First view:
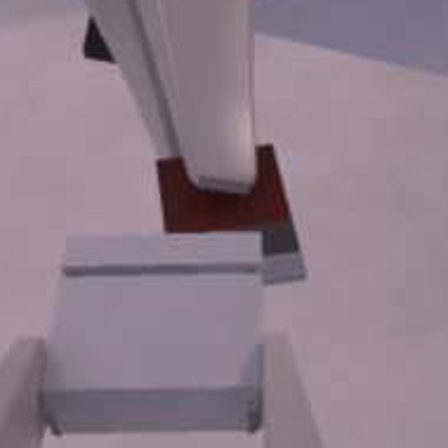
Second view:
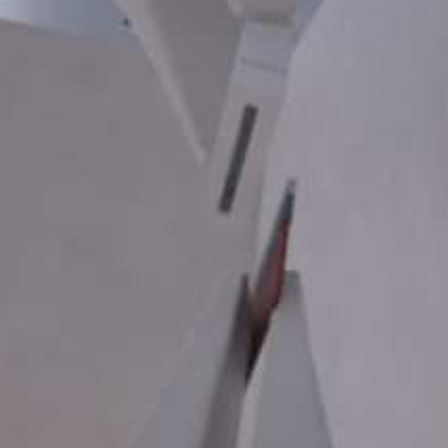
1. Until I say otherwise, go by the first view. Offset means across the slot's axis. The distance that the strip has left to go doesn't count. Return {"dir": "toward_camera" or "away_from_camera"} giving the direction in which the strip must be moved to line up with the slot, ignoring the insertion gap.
{"dir": "toward_camera"}
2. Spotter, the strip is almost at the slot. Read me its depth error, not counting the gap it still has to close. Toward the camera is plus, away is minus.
-6.2 mm
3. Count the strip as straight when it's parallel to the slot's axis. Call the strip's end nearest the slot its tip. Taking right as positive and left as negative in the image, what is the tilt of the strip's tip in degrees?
8°
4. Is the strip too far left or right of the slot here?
right
